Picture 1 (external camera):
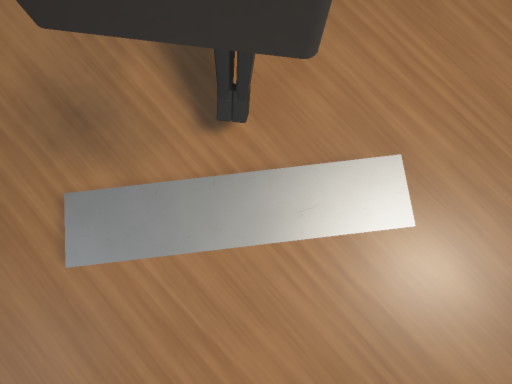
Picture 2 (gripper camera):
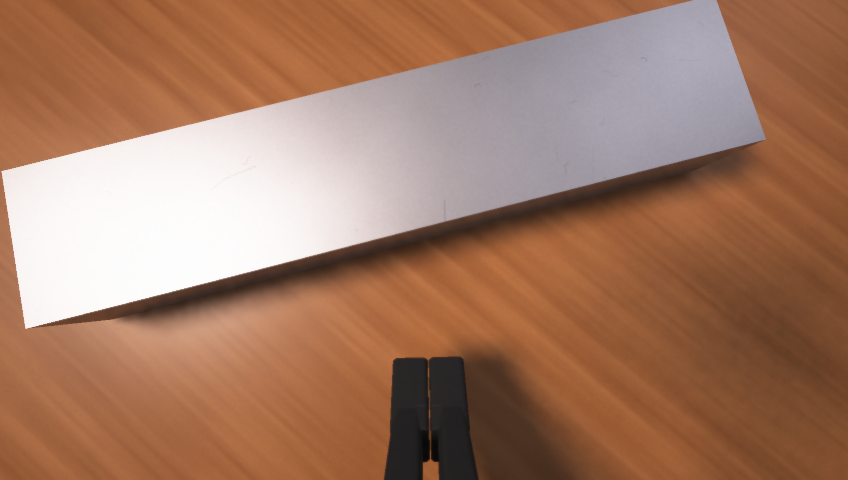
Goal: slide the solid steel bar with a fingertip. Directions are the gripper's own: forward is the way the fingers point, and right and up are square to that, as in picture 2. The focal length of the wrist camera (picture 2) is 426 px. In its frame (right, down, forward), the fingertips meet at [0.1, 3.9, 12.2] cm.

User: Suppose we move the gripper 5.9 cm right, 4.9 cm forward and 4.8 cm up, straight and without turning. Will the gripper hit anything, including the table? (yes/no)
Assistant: yes
